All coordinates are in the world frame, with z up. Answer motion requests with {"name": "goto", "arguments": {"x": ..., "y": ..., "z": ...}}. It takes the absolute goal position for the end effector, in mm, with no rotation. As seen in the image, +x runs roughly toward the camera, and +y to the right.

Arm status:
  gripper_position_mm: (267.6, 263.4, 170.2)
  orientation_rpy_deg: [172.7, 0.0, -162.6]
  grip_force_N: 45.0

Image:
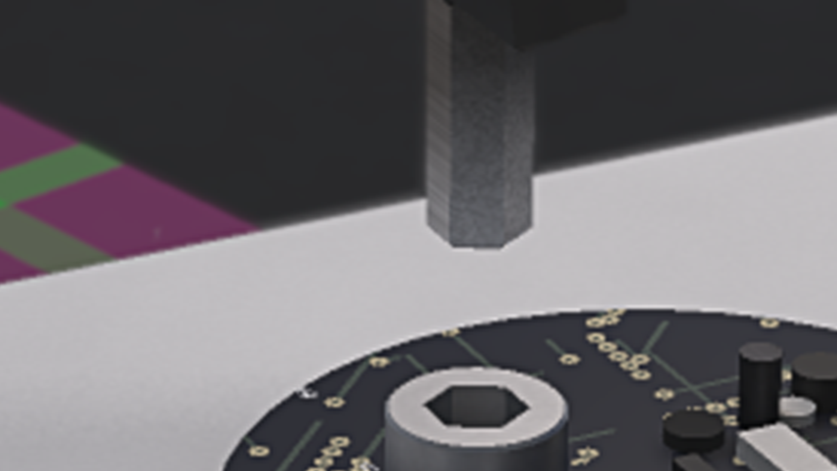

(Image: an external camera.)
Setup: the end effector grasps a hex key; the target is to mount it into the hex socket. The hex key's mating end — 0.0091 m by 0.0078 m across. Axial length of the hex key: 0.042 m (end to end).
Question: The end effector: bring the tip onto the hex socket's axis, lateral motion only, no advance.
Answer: {"name": "goto", "arguments": {"x": 267.6, "y": 263.3, "z": 170.2}}
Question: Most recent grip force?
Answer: 45.0 N
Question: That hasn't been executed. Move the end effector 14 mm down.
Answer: {"name": "goto", "arguments": {"x": 267.6, "y": 263.4, "z": 156.2}}
